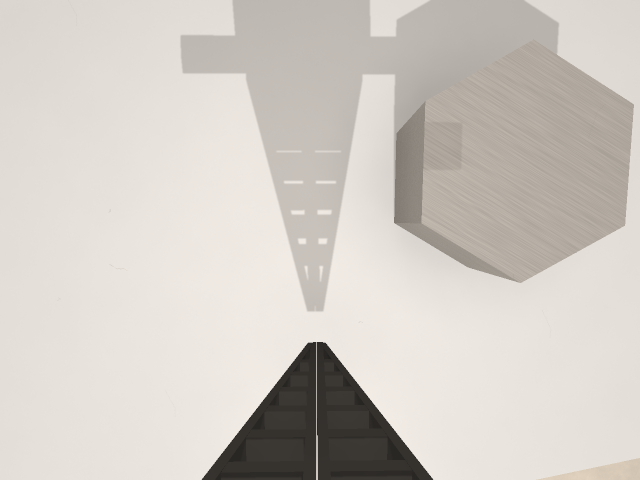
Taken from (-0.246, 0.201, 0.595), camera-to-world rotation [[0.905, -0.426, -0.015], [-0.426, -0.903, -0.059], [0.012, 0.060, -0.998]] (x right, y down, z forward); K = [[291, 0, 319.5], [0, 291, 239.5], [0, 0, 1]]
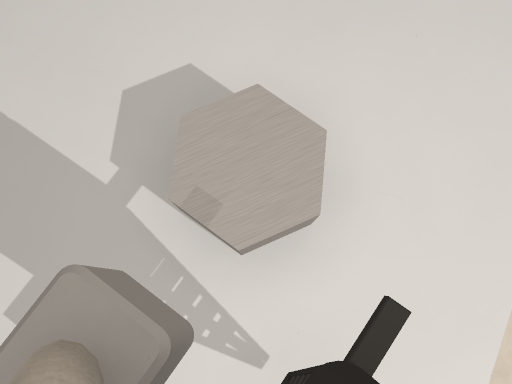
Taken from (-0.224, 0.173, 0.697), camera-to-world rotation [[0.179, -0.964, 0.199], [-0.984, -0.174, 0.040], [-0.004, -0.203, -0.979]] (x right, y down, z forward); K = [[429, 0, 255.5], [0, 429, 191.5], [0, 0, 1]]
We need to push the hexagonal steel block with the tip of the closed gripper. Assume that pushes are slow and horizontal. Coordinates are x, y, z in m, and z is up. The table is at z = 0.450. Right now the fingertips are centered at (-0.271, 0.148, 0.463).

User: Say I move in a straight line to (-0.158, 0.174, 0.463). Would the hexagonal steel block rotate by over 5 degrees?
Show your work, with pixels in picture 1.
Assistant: The push goes from (316, 348) to (518, 194).
In picture 1, it goes mostly right.
The center of mass is at (495, 173). Projected to the push's height, it's at (486, 175).
The push's line passes below the center of mass.
Pushing right, below the center of mass, turns it counterclockwise.
Answer: Yes.

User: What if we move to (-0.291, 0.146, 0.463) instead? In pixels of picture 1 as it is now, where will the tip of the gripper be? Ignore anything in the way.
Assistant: (281, 371)

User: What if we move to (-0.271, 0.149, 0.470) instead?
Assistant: (315, 352)
